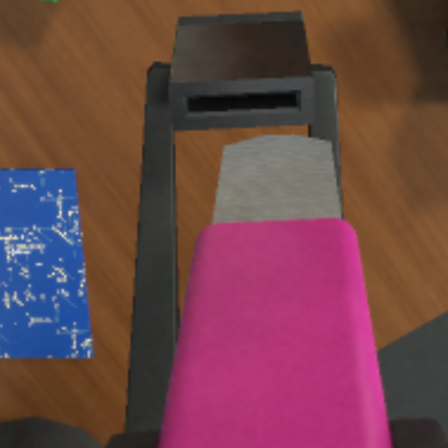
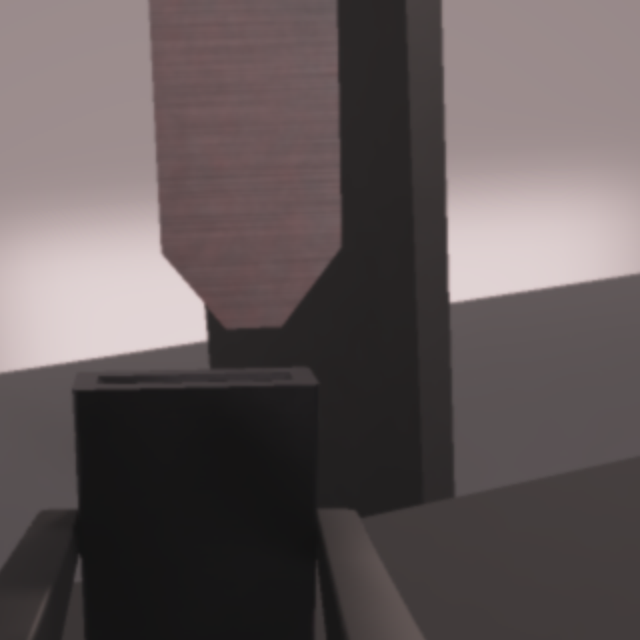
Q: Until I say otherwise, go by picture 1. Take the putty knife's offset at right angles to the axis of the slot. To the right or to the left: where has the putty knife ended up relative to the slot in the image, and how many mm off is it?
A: To the right, 6.1 mm

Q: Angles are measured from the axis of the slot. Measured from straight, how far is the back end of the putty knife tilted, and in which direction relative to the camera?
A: 6°, toward the camera

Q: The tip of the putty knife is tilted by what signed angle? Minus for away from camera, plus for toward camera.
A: -6°

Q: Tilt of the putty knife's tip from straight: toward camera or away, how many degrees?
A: Away, 6°

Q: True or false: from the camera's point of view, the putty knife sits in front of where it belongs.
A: False

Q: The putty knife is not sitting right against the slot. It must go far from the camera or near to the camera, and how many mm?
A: Near to the camera, by 4.4 mm.

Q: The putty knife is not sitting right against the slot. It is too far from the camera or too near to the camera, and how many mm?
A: Too far from the camera, by 4.4 mm.
